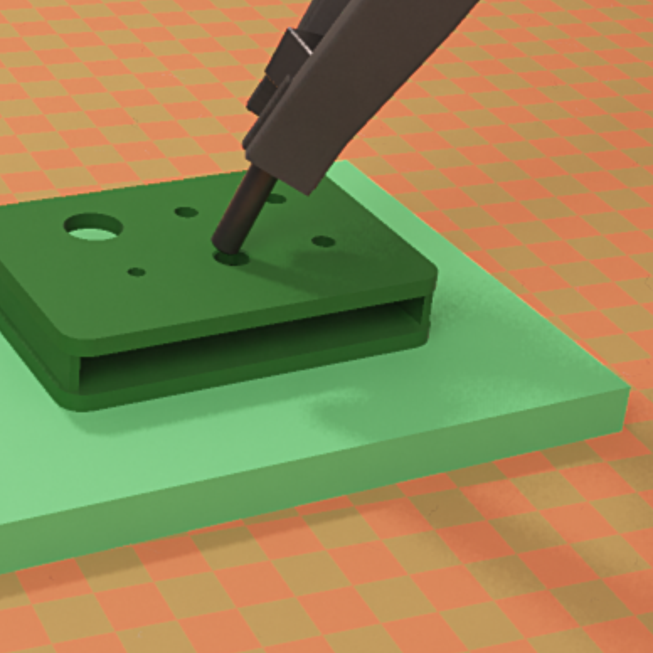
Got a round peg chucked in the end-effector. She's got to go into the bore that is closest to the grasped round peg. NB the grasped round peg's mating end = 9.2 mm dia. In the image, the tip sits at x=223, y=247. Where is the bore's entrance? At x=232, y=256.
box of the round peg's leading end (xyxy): [212, 240, 234, 254]
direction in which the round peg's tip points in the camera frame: [-0.43, 0.79, 0.43]
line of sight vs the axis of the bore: 63.0 degrees
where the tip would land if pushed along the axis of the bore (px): x=222, y=255

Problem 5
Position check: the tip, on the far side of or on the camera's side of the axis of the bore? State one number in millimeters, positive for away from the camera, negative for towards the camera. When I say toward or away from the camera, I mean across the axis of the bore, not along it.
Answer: 0.1
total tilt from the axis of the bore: 21.3 degrees
